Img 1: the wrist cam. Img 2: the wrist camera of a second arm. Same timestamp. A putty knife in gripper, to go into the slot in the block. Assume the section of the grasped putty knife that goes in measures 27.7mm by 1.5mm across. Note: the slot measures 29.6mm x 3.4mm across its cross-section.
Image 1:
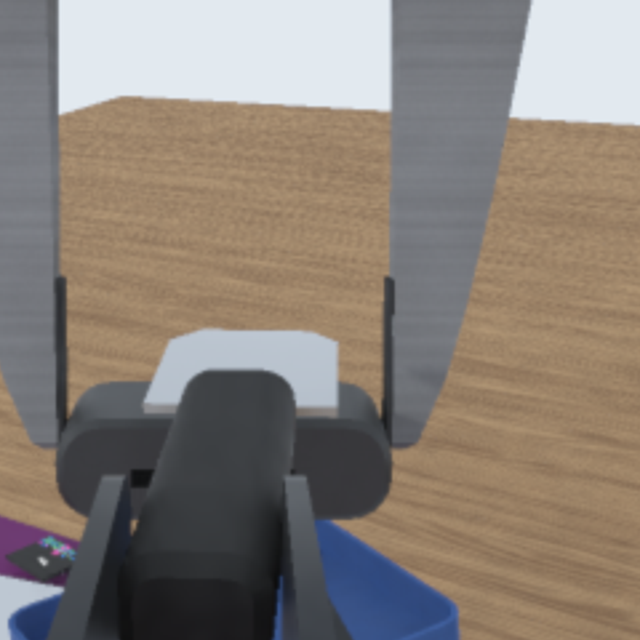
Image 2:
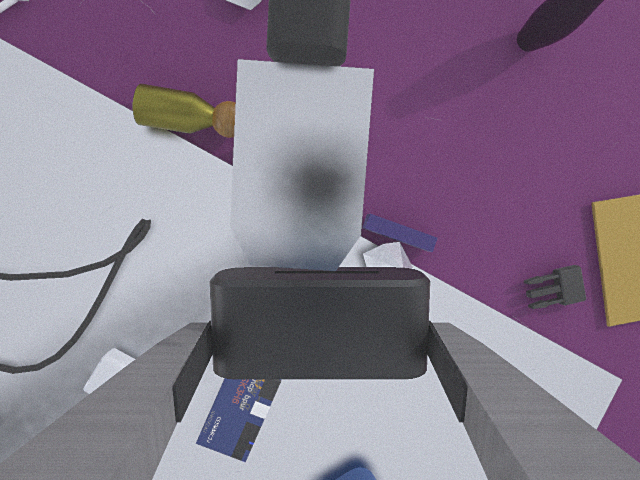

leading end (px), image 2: (293, 267)
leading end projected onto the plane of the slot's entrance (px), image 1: (256, 323)
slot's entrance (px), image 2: (326, 272)
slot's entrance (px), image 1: (212, 478)
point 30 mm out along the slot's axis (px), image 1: (209, 539)
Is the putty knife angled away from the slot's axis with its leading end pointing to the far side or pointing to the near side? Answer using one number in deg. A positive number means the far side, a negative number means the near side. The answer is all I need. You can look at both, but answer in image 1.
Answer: -2.2
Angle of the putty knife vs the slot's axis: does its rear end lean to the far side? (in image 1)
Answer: yes
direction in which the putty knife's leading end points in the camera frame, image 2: [-0.07, 0.99, 0.11]
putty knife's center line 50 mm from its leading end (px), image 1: (235, 427)
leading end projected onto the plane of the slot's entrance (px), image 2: (293, 301)
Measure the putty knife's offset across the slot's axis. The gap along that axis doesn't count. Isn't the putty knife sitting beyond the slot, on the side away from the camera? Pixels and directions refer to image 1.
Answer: No
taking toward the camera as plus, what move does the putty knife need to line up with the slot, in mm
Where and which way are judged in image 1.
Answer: -28.8 mm
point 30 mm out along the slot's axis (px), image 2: (327, 165)
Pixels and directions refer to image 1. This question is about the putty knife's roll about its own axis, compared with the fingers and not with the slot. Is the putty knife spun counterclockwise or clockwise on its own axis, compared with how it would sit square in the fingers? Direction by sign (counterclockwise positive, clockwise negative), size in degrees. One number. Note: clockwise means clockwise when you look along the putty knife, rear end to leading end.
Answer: 0.1
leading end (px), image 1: (256, 332)
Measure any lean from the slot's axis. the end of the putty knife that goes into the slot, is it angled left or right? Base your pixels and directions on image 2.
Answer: left
